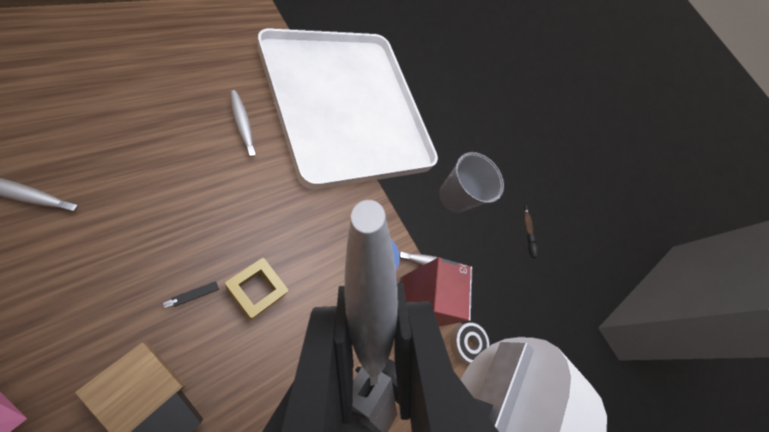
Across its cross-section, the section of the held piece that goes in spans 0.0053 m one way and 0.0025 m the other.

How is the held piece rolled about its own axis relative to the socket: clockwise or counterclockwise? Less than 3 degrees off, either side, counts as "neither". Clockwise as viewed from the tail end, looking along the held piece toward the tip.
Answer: Counterclockwise

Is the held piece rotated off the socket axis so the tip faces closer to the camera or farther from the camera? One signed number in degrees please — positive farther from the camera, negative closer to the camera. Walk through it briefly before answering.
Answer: Tip at (374, 376)
50 mm back along its center line: (371, 296)
If it were straight, that would be at (350, 285)
The difference has a component of 16.7 px closer to the camera
At about 4.64 px/mm, that's 16.7 / 4.64 = 3.6 mm
Its tail end leans asin(3.6 / 50) = 4° that way, so its tip points farther from the camera
So: 4

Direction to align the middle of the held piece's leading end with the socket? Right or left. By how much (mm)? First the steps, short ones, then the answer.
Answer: Tip at (374, 376), socket at (366, 388)
Gap along the axis ≈ 8.8 mm
Pushed straight in, it lands at (377, 385)
Its miss has a component of 10.6 px right
Scale that way ≈ 3.27 px/mm
Offset = 10.6 / 3.27 = 3.2 mm
So: 3.2 mm left

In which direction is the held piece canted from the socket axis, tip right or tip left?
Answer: Left

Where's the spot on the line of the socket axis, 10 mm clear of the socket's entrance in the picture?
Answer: (363, 377)

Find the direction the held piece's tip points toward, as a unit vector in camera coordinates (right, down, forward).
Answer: [-0.01, 0.64, 0.77]

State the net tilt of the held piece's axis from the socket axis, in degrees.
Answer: 5

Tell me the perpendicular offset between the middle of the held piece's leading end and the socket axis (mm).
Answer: 3.3
